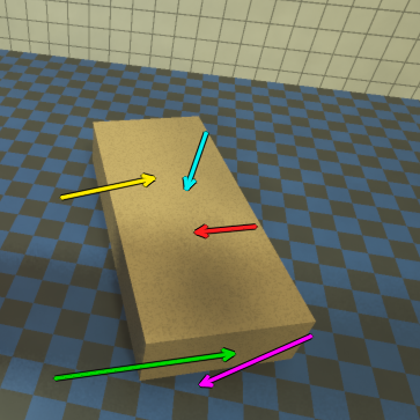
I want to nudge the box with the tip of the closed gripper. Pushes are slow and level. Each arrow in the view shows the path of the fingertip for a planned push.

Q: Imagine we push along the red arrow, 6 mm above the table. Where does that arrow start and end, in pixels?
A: From [255, 226] to [196, 232]

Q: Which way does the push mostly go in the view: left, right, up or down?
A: left

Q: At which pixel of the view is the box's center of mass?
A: [175, 220]

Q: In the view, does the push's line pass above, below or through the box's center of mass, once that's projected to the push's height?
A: Through it

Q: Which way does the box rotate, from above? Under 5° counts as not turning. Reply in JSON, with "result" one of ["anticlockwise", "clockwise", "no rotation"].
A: {"result": "no rotation"}
